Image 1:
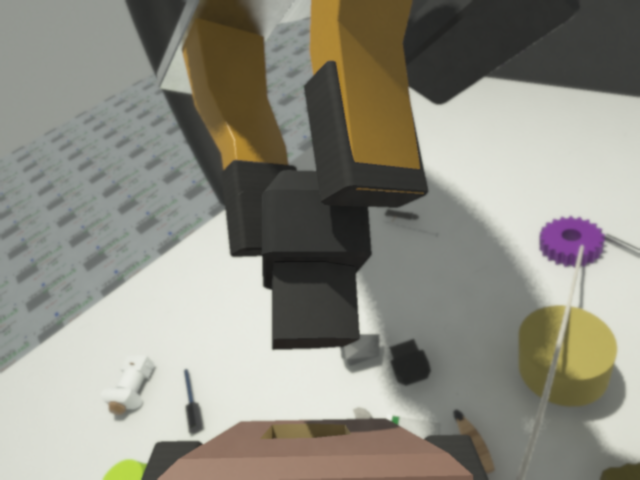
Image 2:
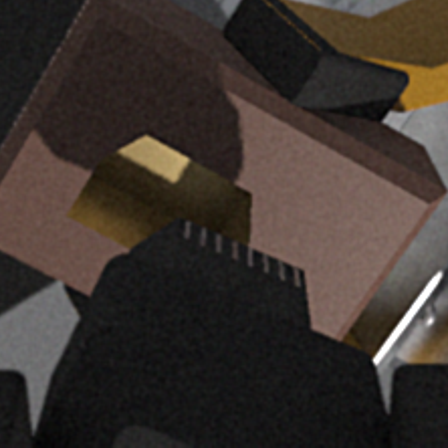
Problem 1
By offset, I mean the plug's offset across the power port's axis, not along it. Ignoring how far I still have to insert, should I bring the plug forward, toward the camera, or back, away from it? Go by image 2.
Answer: I should bring it forward.

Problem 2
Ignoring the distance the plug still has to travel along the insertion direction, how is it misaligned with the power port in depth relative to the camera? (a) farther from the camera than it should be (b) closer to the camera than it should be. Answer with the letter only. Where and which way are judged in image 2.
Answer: a

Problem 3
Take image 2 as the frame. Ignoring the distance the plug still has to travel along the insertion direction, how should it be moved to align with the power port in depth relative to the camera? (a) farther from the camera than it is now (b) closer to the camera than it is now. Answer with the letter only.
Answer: b

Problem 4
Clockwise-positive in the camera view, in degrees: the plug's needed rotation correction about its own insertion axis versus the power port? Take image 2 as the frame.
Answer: 6°

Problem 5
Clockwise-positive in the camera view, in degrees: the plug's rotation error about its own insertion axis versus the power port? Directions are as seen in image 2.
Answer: -6°

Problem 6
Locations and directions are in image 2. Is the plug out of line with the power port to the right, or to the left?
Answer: right

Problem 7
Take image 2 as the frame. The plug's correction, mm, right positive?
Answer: -5.9 mm
